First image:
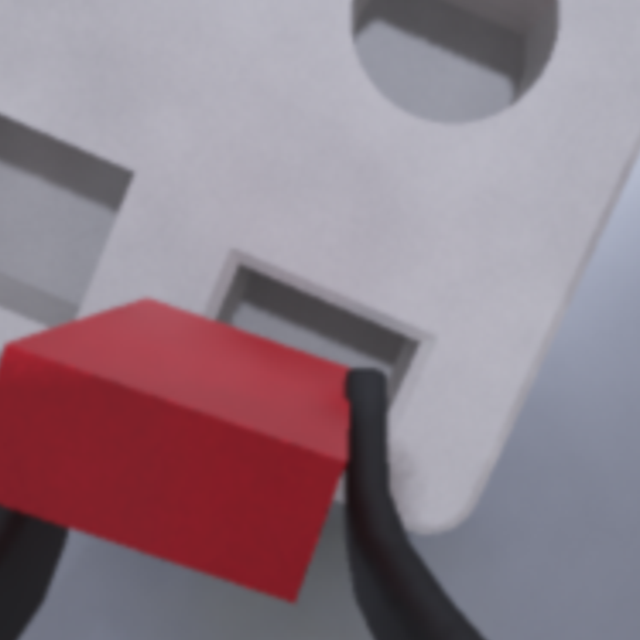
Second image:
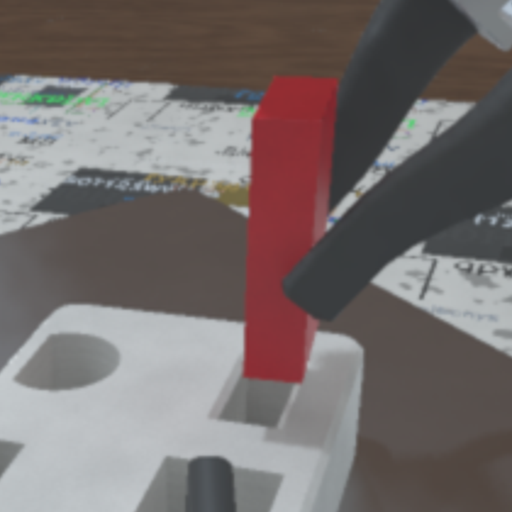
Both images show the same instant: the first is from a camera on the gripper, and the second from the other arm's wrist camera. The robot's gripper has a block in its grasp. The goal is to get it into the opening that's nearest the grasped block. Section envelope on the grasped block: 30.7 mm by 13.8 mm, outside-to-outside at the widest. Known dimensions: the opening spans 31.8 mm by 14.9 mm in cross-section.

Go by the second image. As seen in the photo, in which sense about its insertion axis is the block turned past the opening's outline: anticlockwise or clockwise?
anticlockwise
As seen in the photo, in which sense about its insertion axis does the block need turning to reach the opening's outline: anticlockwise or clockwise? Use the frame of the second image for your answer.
clockwise
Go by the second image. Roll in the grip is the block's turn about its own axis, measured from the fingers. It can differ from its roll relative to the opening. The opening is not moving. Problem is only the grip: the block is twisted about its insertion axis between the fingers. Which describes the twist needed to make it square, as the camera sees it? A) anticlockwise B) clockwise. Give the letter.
A
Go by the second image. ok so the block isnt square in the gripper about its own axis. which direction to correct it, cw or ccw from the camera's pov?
ccw
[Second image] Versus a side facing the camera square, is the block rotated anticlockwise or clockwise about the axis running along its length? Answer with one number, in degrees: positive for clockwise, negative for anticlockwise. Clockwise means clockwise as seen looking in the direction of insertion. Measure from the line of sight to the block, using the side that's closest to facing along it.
+7
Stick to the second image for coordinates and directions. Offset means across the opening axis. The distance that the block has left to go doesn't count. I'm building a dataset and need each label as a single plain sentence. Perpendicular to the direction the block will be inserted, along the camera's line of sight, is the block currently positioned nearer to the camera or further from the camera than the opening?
It is positioned nearer to the camera.
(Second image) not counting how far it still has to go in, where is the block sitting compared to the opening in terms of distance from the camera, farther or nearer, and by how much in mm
nearer, 10 mm
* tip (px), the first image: [234, 377]
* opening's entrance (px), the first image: [311, 346]
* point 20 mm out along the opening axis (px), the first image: [305, 360]
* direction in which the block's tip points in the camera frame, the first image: [0.01, -0.15, 0.99]
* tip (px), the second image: [282, 349]
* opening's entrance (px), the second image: [260, 387]
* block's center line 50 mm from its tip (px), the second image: [294, 142]
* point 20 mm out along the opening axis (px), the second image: [263, 317]
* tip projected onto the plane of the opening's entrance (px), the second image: [279, 407]
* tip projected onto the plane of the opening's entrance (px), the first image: [246, 363]
